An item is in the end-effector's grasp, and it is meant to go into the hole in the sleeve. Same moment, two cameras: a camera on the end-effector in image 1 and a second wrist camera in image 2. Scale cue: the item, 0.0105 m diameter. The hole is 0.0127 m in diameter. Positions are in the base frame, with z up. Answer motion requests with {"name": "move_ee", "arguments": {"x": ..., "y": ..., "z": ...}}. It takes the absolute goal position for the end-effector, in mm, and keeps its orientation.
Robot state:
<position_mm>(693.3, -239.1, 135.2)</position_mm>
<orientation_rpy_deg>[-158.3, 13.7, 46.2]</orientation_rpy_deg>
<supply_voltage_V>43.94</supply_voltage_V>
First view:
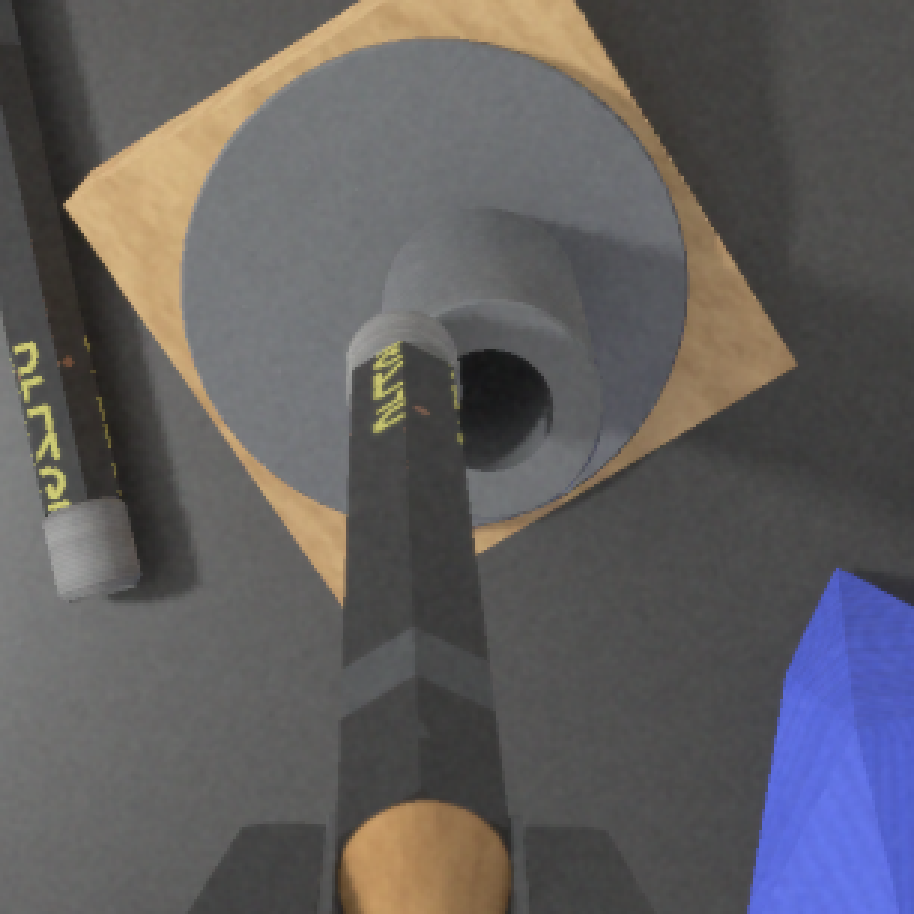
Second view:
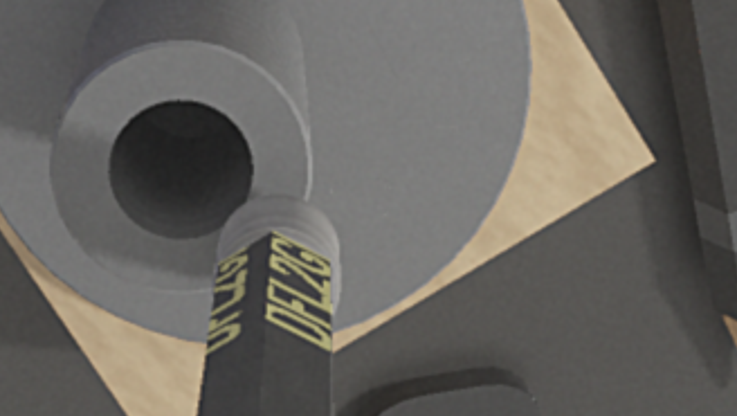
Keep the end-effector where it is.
{"name": "move_ee", "arguments": {"x": 693.3, "y": -239.1, "z": 135.2}}
